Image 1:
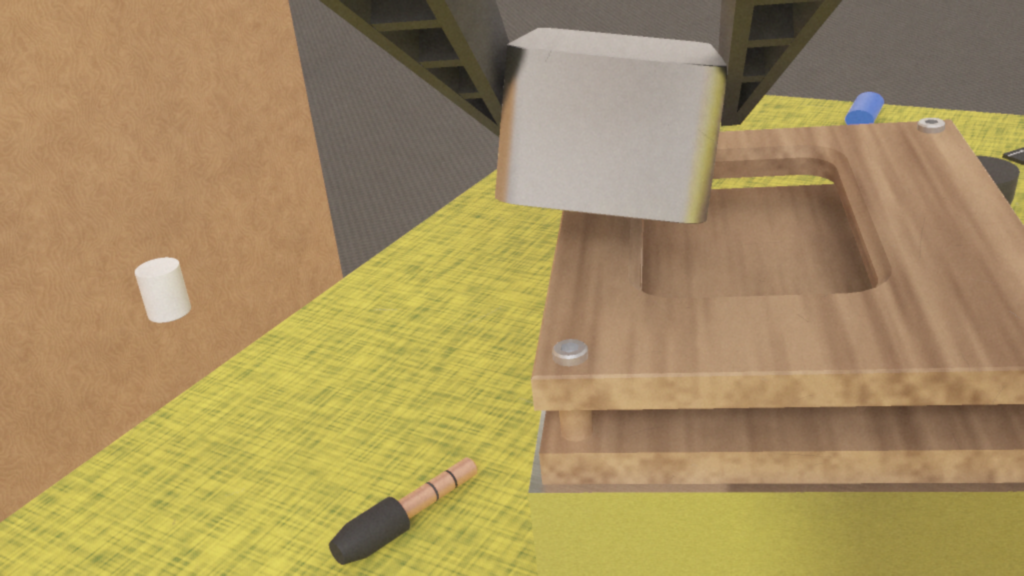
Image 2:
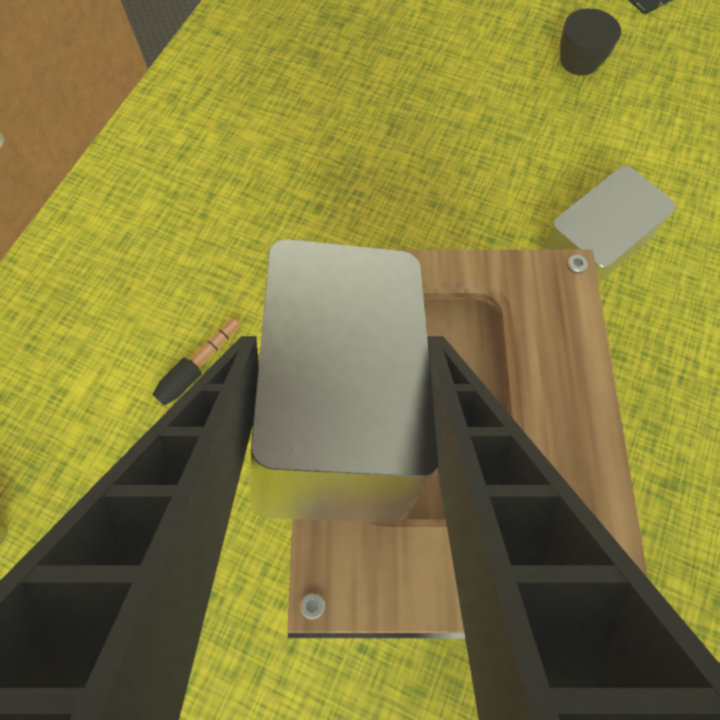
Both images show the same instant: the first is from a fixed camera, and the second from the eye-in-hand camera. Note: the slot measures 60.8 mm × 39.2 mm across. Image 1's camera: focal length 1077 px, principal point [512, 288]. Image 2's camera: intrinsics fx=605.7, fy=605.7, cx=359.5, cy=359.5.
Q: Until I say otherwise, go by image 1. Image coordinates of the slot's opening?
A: [747, 211]
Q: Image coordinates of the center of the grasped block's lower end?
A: [605, 181]
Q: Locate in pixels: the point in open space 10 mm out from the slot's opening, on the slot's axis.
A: [747, 161]
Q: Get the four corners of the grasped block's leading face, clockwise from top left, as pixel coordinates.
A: [528, 147], [693, 164], [708, 226], [491, 202]
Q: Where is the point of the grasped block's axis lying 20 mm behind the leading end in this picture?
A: [617, 69]
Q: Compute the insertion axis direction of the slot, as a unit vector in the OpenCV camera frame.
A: [0.10, 0.88, 0.47]
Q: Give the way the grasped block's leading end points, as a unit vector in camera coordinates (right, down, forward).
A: [-0.08, 0.95, 0.29]
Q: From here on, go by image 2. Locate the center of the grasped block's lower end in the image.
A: [332, 404]
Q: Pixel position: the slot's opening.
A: [435, 395]
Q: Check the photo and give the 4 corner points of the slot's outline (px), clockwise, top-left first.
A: [358, 289], [502, 289], [525, 518], [357, 518]
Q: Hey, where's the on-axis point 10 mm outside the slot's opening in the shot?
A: [440, 381]
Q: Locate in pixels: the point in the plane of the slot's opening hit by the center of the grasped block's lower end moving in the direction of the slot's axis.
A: [333, 417]
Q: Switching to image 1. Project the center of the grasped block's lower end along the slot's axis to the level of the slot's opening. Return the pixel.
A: [608, 230]
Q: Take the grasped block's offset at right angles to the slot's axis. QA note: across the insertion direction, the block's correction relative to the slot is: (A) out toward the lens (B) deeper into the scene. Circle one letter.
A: B
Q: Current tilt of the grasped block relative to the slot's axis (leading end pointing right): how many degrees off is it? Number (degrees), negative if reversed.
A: -9
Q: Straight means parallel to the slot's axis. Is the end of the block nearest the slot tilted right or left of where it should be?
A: left
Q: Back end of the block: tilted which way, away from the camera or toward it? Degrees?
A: Away from the camera, 12°
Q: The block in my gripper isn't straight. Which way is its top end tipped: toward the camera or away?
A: Away from the camera.
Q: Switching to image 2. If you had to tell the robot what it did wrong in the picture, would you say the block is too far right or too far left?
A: I'd say it's too far left.
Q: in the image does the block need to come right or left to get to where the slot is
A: right
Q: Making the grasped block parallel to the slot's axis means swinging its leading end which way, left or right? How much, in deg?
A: right, 7°
